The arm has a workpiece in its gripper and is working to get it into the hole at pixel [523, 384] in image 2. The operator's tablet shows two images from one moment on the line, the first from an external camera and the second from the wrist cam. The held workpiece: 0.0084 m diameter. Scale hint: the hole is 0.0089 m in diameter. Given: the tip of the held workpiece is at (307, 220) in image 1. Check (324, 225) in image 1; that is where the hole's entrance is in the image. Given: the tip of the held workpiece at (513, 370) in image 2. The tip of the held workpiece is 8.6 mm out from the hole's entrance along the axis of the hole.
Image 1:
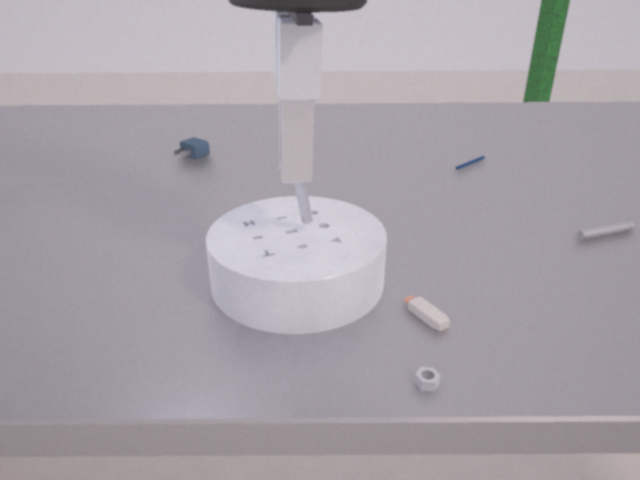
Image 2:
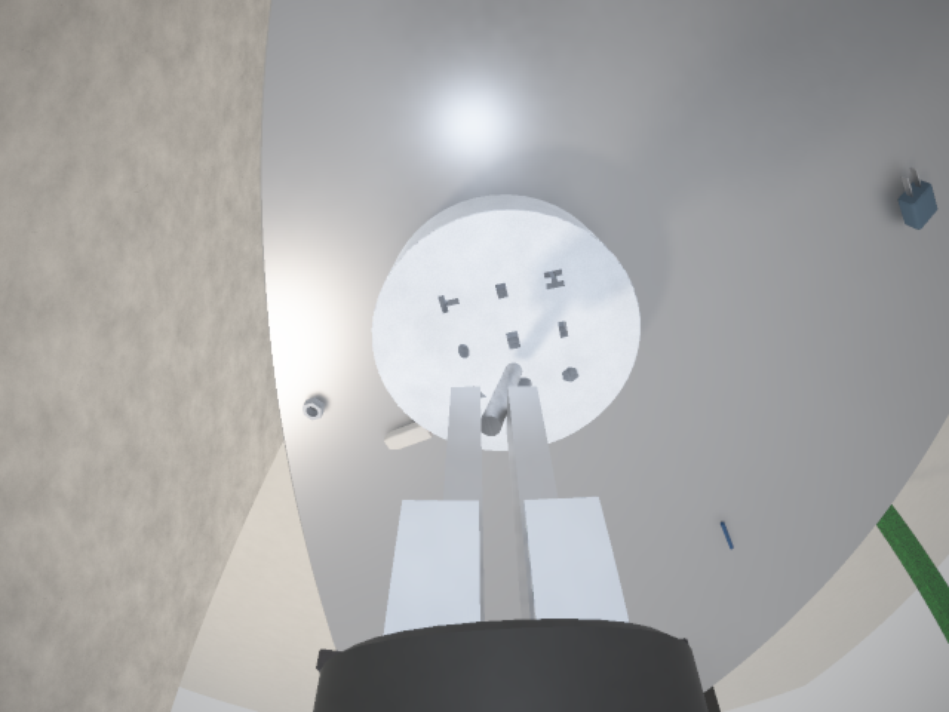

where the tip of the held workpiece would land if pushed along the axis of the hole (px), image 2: (512, 361)
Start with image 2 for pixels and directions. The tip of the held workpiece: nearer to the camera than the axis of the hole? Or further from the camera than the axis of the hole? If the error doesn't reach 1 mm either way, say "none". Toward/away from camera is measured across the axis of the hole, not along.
nearer
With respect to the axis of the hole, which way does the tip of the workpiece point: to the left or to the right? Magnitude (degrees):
right, 11 deg
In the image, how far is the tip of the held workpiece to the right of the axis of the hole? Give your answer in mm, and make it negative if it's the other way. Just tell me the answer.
-3.7
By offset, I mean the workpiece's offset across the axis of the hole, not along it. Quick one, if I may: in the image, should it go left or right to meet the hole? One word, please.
right
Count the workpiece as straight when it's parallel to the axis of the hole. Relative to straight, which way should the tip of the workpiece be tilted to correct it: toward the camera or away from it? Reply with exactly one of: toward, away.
toward
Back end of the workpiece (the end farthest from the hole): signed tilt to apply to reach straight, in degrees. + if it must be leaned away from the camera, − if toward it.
12°
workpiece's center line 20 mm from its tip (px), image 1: (303, 199)
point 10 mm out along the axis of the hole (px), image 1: (324, 213)
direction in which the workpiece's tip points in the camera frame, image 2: [0.23, -0.32, 0.92]
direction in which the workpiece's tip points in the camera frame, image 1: [0.14, 0.72, 0.68]
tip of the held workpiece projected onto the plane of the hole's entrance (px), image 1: (307, 230)
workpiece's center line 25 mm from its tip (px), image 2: (504, 391)
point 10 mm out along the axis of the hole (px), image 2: (525, 395)
